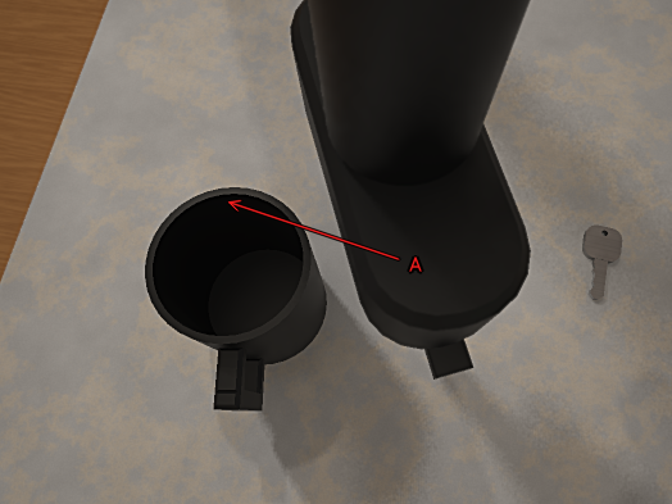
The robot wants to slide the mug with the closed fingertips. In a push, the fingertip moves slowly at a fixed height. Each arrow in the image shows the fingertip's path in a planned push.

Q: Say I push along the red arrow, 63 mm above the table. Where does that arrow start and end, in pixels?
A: From [398, 259] to [229, 202]

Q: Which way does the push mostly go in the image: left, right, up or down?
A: left

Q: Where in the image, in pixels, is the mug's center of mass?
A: [252, 299]

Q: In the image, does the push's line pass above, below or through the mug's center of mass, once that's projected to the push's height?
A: Above it

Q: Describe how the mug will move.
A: It slides, and turns counterclockwise by about 35° (seen from above).
